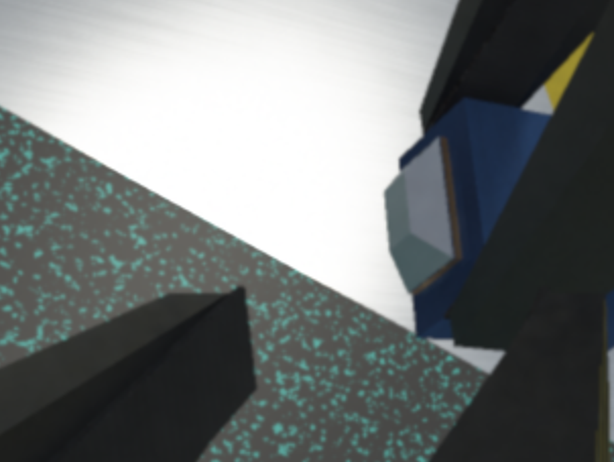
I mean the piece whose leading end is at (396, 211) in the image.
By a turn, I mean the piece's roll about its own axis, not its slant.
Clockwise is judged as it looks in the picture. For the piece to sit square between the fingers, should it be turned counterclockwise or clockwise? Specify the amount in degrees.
Counterclockwise, 13°
